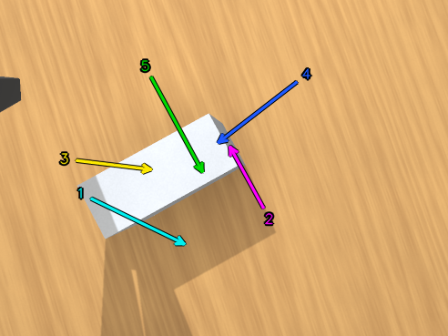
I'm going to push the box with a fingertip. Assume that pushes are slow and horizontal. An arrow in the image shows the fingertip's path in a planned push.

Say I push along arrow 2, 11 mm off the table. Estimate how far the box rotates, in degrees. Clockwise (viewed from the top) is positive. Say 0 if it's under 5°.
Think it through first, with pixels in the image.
The push goes from (263, 207) to (230, 147).
In the image, it goes mostly up.
The center of mass is at (171, 174). Projected to the push's height, it's at (176, 173).
The push's line passes right of the center of mass.
Pushing up, right of the center of mass, turns it counterclockwise.
Answer: -25
